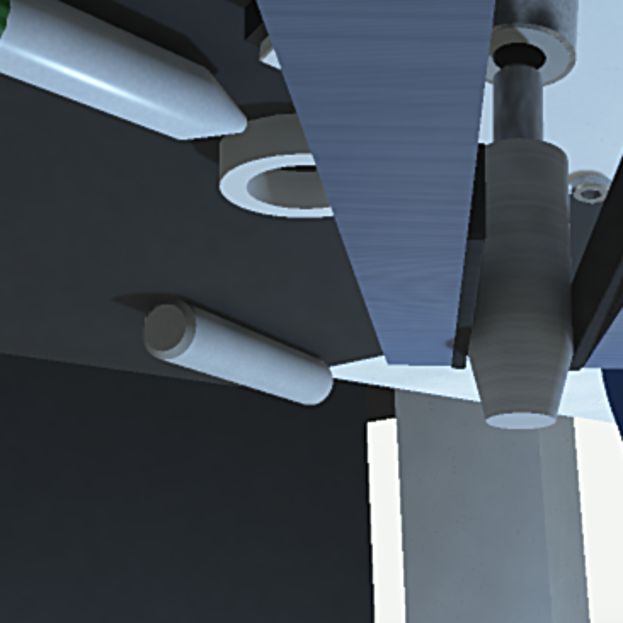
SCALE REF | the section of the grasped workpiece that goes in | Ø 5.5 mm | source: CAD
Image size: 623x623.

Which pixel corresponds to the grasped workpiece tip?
[517, 73]
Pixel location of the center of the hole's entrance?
[519, 57]
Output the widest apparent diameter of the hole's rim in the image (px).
54
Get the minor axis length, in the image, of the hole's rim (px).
31
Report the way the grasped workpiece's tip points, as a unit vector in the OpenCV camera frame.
[0.01, -0.96, 0.28]
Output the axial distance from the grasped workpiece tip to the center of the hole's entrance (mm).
2.0
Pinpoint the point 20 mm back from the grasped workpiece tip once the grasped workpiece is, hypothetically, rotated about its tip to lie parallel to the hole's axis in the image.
[507, 240]
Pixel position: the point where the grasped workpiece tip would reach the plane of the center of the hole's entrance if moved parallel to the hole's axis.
[518, 57]
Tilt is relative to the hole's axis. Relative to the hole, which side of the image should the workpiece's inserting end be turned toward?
Right
